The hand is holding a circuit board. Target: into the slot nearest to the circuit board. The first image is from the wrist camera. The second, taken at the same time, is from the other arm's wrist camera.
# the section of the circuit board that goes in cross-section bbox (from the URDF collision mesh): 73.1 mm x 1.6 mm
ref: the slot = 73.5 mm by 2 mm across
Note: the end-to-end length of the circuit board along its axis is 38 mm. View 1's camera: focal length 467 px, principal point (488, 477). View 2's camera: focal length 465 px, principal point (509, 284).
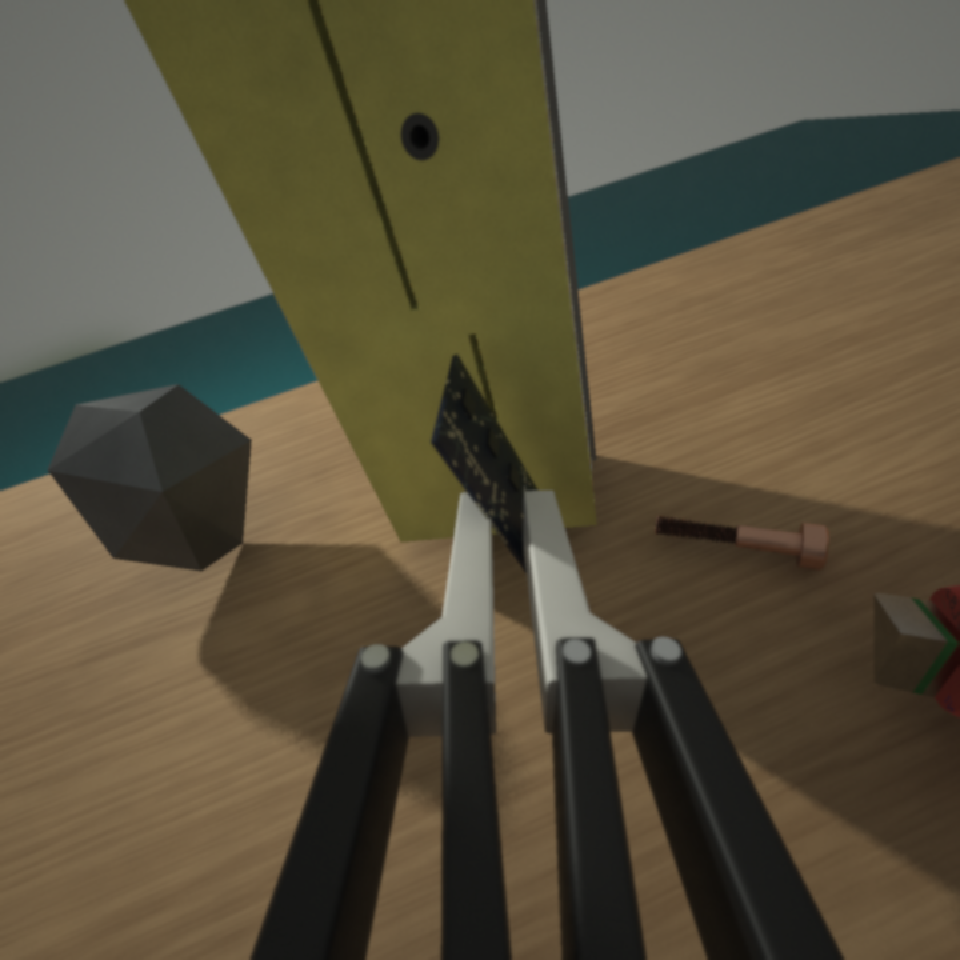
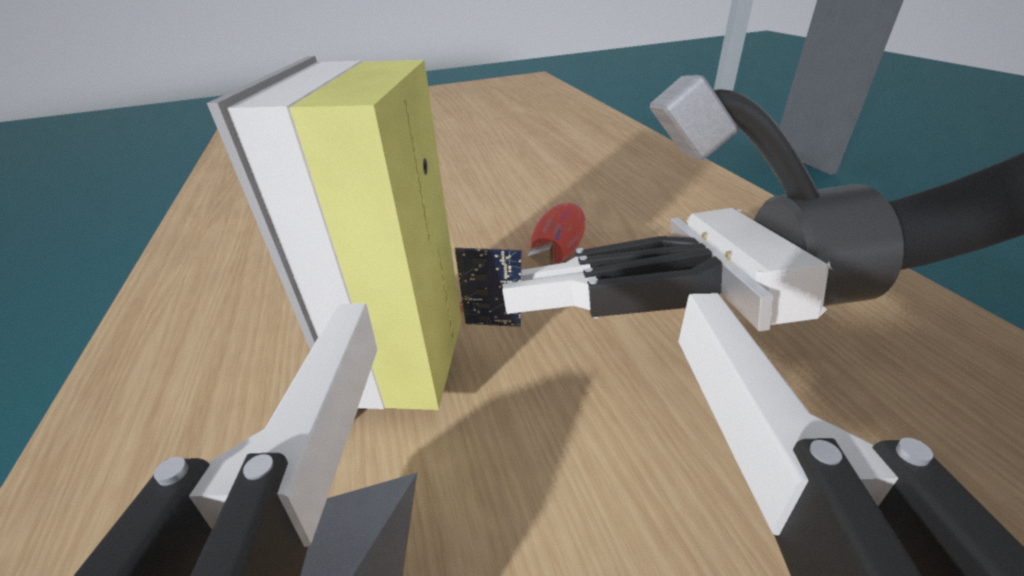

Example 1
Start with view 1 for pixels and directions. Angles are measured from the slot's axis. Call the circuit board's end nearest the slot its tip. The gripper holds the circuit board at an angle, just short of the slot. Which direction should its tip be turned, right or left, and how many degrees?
Right, 1.9 degrees

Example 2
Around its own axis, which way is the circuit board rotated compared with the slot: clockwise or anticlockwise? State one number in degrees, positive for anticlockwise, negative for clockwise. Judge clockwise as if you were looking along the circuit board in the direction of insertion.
13.4

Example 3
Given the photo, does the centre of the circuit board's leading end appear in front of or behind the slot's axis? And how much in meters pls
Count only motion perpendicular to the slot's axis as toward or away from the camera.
0.0023 m in front

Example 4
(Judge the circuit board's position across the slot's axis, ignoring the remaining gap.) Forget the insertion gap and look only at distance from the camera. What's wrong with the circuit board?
Too close to the camera.

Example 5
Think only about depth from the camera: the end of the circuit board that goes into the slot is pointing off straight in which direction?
Toward the camera

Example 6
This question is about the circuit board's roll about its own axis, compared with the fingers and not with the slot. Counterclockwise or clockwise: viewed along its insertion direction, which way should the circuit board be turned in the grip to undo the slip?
It should be turned clockwise in the grip.

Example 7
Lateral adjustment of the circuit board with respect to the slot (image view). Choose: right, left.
Left

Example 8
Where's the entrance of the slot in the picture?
(499, 438)

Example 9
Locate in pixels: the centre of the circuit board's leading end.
(512, 449)

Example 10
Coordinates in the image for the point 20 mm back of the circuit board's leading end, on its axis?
(509, 494)

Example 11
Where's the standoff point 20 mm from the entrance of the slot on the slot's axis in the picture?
(494, 477)

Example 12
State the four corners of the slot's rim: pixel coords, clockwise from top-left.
(469, 339), (476, 337), (522, 514), (517, 514)

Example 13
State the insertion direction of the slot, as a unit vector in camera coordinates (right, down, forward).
[0.10, -0.64, 0.76]

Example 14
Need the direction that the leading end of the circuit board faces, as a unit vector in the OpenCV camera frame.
[0.07, -0.68, 0.73]

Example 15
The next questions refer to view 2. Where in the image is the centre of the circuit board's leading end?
(460, 289)

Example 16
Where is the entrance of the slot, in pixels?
(446, 295)

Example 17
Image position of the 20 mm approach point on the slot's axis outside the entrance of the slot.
(478, 295)

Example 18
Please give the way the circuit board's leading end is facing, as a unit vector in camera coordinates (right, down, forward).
[-1.00, -0.04, 0.05]

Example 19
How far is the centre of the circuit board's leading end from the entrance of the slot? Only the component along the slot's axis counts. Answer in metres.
0.0083 m

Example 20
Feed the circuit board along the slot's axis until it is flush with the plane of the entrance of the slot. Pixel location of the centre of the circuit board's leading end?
(447, 289)

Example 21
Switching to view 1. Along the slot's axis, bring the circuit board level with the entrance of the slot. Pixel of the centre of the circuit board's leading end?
(513, 434)

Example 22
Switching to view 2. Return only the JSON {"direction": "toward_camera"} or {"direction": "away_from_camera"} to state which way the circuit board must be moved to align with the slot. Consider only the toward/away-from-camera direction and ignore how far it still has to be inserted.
{"direction": "toward_camera"}

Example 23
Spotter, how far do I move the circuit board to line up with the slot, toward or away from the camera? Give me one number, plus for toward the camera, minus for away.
+3.4 mm
